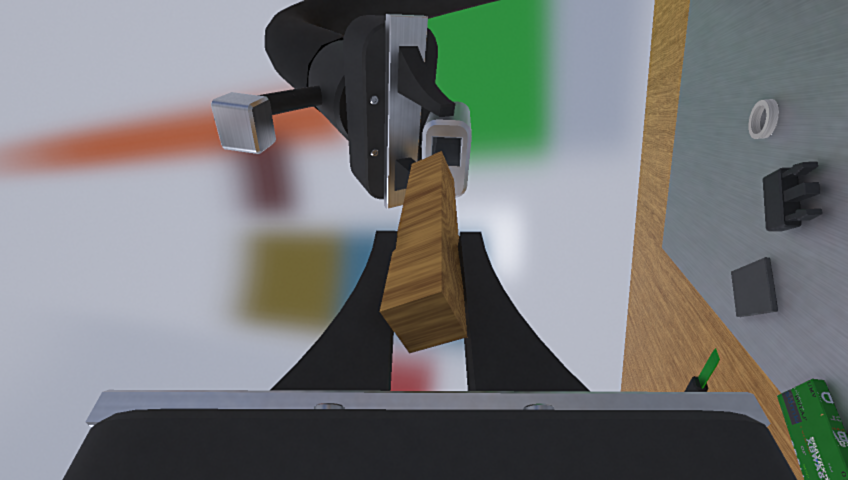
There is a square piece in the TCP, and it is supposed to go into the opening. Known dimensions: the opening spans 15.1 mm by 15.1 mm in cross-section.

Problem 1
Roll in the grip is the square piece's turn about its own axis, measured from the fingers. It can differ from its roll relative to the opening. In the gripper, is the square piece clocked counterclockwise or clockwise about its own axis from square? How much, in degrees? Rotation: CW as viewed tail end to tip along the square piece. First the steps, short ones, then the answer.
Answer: Across its tip, its midline runs from [418, 177] to [447, 165]
Square in the fingers, that would run from [417, 171] to [449, 172]
So it's rolled about 26° counterclockwise
So: counterclockwise, 26°

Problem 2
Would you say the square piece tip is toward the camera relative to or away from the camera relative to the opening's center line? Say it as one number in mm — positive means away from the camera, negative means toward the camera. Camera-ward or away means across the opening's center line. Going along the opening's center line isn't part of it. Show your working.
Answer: Tip at [433, 171], opening at [446, 152]
Gap along the axis ≈ 27.9 mm
Pushed straight in, it lands at [437, 153]
Its miss has a component of 2.6 px away from the camera
Scale that way ≈ 1.88 px/mm
Offset = 2.6 / 1.88 = 1.4 mm
So: 1.4

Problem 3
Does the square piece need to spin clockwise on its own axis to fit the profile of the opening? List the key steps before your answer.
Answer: Across its tip, its midline runs from [418, 177] to [447, 165]
Matched to the opening, that would run from [417, 171] to [449, 172]
So it's rolled about 26° counterclockwise
So: yes
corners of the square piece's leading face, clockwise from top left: [411, 163], [441, 150], [454, 179], [425, 191]
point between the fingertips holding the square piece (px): [428, 239]
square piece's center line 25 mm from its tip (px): [431, 194]
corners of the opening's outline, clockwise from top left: [432, 136], [461, 138], [459, 166], [431, 165]
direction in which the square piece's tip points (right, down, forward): [0.04, -0.53, 0.85]
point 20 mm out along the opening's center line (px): [444, 164]
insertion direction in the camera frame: [0.10, -0.52, 0.85]
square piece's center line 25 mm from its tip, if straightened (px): [428, 194]
